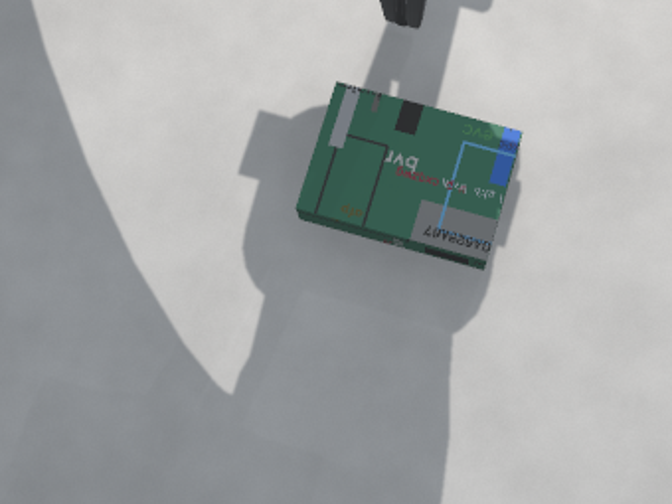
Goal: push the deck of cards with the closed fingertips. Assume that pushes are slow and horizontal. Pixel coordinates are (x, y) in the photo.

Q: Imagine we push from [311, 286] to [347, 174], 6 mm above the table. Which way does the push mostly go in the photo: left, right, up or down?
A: up

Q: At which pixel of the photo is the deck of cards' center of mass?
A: [410, 176]

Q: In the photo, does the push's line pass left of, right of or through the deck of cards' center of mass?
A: Left of it

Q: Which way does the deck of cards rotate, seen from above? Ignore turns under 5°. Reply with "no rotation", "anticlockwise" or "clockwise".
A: clockwise
